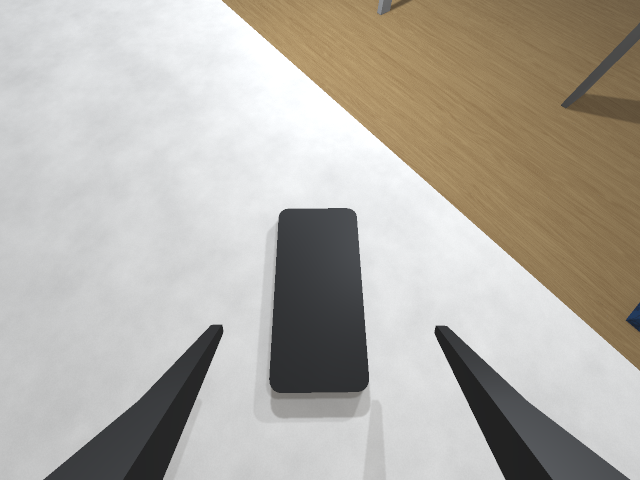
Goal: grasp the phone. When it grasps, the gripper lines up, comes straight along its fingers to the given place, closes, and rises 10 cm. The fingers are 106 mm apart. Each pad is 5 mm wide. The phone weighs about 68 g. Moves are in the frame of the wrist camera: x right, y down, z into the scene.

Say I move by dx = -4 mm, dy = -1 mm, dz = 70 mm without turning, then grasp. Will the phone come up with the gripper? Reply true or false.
false
